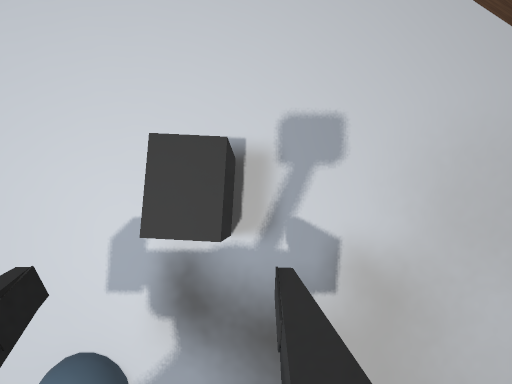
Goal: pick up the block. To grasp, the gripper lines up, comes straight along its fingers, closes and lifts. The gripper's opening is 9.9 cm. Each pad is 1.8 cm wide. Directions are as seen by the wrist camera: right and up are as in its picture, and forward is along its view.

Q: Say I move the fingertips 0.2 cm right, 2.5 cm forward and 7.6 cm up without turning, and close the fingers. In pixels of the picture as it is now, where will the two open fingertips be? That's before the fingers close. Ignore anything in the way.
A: (83, 116) and (275, 116)

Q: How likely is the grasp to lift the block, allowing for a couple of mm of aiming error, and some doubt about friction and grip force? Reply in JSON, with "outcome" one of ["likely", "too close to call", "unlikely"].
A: {"outcome": "unlikely"}
